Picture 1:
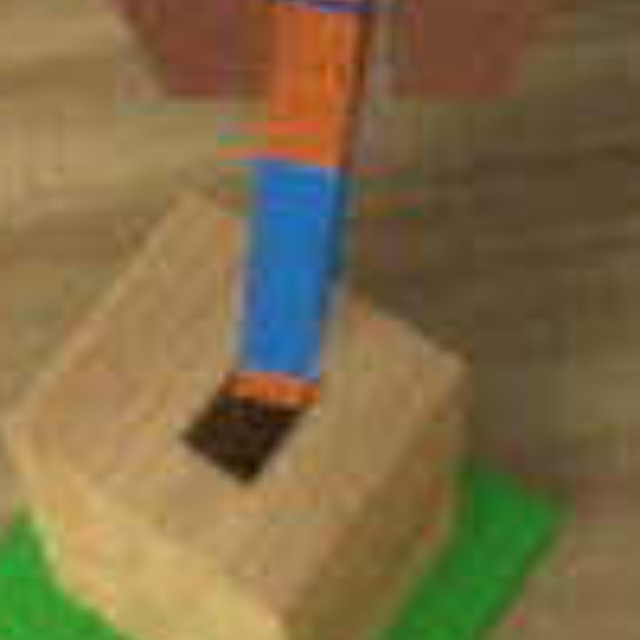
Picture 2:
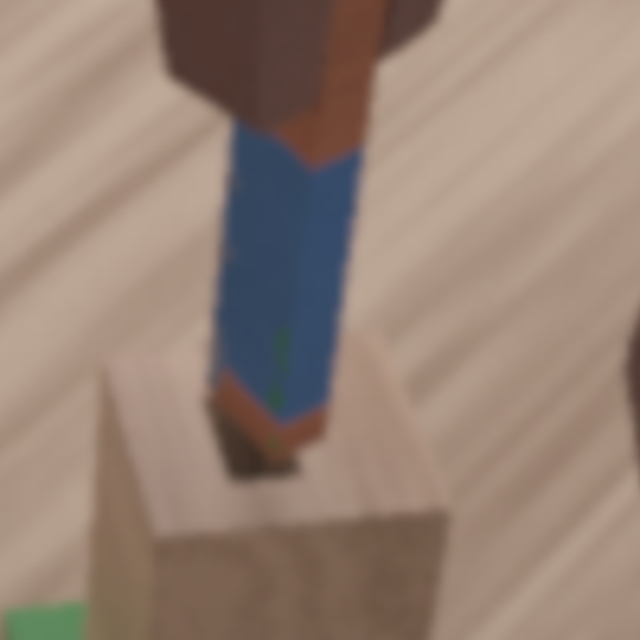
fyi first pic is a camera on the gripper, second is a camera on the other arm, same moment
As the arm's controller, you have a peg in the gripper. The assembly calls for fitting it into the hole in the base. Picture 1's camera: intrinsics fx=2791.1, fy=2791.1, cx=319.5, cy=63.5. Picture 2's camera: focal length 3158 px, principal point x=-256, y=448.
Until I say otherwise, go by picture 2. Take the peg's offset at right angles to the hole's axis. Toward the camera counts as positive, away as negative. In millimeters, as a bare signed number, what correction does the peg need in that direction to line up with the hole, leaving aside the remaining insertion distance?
-3

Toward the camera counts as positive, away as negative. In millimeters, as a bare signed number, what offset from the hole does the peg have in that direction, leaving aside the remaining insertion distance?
3

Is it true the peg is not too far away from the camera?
Yes

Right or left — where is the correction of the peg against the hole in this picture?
Left

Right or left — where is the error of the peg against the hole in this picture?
Right

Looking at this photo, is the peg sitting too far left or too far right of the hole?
It's sitting too far right.

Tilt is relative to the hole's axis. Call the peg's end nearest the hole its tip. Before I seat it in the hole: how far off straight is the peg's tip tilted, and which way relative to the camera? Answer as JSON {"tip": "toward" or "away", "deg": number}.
{"tip": "away", "deg": 6}

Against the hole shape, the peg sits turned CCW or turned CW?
CCW

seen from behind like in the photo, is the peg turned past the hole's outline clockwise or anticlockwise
anticlockwise

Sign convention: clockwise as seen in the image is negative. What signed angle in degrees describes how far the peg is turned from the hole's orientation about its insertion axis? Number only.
23
